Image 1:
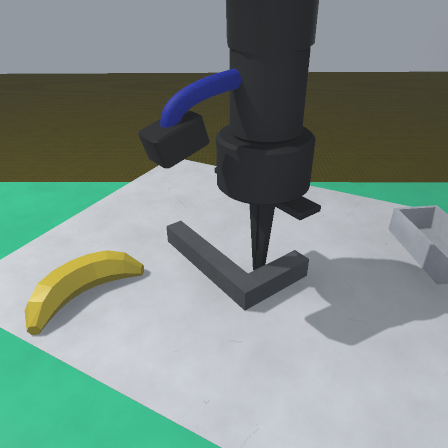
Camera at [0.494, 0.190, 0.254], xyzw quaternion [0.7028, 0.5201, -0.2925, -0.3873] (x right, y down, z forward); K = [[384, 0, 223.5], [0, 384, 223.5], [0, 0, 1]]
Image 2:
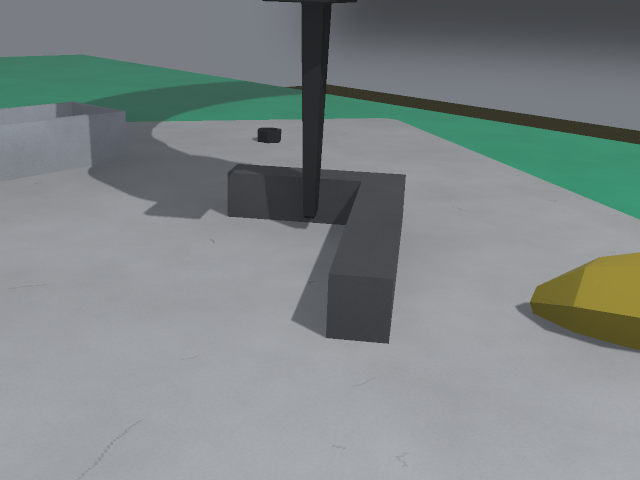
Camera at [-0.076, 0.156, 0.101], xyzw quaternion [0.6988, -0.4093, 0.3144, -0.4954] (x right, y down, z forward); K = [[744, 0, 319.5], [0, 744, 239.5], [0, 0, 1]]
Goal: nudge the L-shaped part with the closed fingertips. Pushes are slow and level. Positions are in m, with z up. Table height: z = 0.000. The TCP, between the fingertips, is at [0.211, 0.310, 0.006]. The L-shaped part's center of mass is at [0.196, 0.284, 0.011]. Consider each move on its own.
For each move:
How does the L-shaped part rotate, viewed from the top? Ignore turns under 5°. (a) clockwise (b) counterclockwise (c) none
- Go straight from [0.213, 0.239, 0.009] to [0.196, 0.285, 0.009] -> c
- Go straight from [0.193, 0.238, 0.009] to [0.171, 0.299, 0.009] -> a
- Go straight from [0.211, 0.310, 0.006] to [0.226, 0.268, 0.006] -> a
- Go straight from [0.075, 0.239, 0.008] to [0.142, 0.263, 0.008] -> c
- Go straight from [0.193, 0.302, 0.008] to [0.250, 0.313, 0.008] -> a
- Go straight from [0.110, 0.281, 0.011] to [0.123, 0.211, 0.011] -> b
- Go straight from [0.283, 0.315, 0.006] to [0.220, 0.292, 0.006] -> c
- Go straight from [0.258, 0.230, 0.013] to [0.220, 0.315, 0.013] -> b
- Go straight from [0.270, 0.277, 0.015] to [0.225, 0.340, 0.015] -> b
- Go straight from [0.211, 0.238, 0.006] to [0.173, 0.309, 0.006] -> a
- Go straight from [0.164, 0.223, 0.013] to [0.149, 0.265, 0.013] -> a
